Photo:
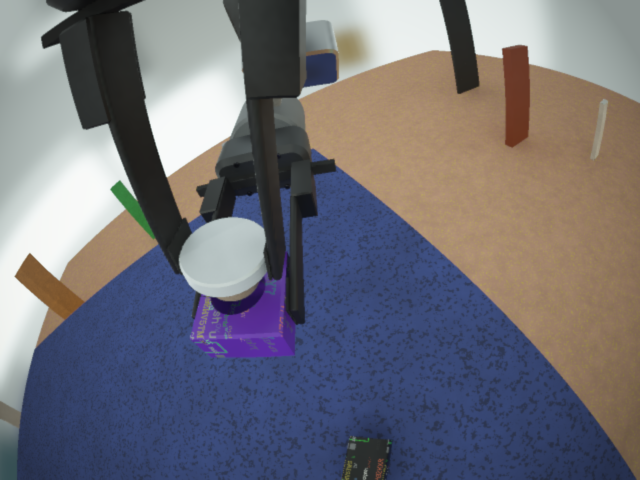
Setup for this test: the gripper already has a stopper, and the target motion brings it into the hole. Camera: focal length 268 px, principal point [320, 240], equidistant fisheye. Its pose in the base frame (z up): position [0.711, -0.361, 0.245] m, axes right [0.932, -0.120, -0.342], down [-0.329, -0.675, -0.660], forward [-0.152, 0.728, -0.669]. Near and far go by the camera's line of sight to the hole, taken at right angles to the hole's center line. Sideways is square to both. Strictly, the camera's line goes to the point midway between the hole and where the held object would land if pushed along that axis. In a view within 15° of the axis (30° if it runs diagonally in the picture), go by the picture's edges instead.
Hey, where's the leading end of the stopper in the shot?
[233, 278]
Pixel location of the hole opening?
[237, 288]
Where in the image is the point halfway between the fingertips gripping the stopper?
[228, 260]
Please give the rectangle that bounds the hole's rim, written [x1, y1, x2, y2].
[210, 265, 265, 314]
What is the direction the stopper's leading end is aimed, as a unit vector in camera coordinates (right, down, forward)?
[-0.01, 0.71, 0.70]
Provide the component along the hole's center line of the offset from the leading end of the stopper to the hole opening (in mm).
5.1
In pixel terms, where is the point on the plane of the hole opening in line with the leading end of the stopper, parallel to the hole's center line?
[237, 284]
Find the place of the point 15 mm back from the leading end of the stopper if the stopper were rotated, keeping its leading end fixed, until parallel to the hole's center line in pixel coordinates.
[222, 259]
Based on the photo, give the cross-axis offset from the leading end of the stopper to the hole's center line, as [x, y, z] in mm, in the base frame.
[-0.1, -2.7, 0.0]
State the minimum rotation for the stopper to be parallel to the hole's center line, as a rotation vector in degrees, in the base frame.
[-2, -10, 0]
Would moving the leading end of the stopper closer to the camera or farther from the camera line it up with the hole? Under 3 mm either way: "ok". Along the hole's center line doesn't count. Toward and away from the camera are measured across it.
ok
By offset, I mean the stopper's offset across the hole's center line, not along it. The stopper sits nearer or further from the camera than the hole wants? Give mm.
Further, 2.3 mm.
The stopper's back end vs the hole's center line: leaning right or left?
Right
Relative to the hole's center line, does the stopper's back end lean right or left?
Right
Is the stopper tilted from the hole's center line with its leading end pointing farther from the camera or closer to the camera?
Farther
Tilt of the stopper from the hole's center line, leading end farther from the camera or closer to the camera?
Farther
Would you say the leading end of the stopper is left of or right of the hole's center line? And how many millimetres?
1.4 mm right
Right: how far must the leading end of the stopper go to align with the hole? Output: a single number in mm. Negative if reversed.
-1.4
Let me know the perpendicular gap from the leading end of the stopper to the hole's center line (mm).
2.7
